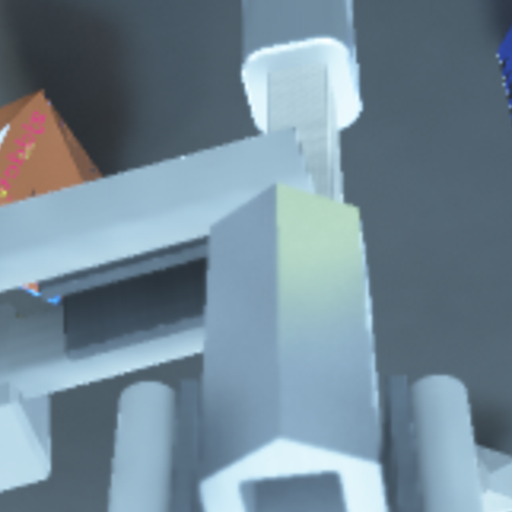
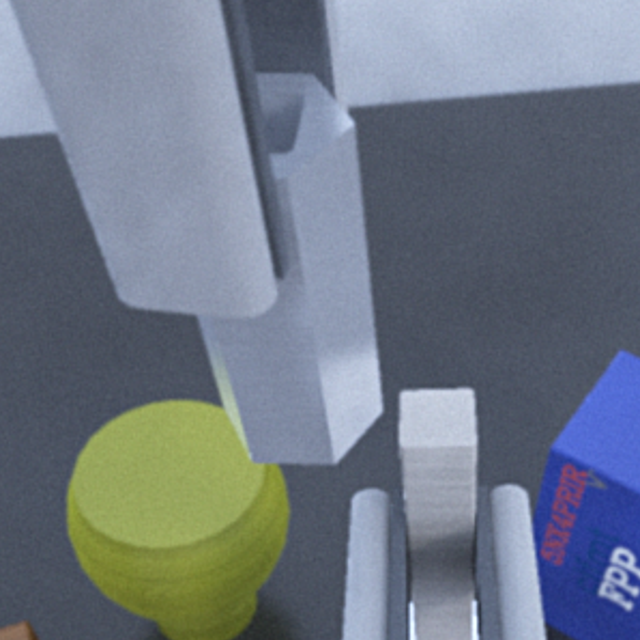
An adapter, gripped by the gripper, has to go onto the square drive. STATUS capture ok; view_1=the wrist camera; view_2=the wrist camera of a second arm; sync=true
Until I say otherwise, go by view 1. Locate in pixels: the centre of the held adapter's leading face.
[289, 248]
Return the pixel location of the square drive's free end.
[311, 346]
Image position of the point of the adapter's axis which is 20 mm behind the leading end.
[292, 366]
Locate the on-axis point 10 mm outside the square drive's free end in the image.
[313, 403]
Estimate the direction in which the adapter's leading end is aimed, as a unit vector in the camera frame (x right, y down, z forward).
[-0.02, -0.68, 0.73]
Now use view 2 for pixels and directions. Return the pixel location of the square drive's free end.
[437, 417]
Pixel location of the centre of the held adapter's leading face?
[303, 411]
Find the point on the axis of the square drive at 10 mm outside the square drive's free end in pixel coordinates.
[435, 361]
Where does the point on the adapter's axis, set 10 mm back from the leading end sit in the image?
[292, 354]
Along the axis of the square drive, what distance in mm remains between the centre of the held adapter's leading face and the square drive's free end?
0.9 mm
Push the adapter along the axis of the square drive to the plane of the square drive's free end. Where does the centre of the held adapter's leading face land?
[304, 416]
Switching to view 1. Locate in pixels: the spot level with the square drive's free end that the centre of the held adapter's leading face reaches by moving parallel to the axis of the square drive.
[289, 243]
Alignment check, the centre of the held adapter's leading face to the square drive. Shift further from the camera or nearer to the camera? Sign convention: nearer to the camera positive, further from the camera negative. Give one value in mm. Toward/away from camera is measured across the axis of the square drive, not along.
-16.7
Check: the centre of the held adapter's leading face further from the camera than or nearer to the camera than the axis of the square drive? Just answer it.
Nearer
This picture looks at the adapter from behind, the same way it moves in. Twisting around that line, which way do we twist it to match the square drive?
Counterclockwise.
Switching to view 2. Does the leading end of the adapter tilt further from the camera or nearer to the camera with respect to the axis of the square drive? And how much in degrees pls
0 deg
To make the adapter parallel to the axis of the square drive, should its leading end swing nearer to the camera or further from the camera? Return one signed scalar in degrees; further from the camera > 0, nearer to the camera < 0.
0
